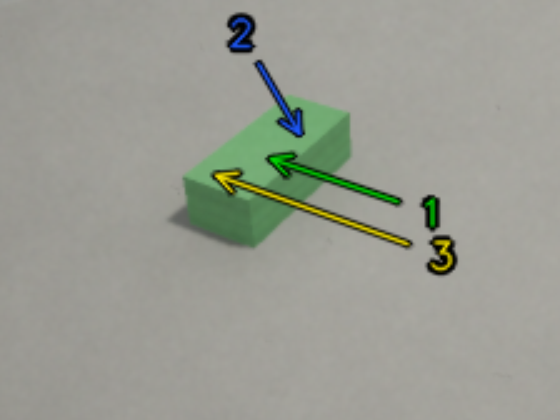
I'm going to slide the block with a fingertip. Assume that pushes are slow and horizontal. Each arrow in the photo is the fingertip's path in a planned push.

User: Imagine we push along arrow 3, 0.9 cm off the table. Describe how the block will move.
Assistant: It slides, and turns clockwise by about 50° (seen from above).
